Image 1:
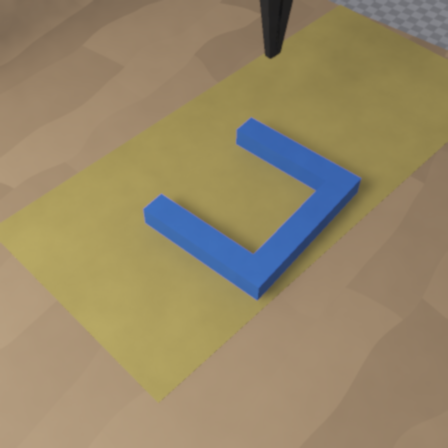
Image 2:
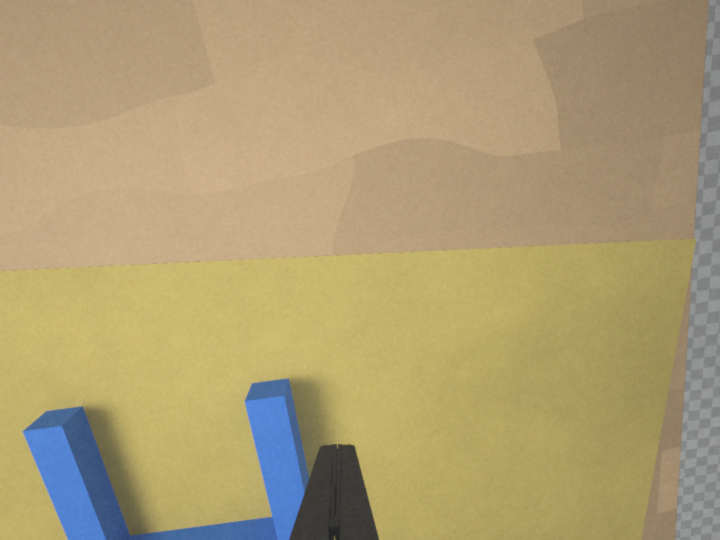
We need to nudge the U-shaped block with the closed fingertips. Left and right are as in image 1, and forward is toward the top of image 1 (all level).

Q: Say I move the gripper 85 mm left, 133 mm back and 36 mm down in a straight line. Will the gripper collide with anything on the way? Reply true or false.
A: false
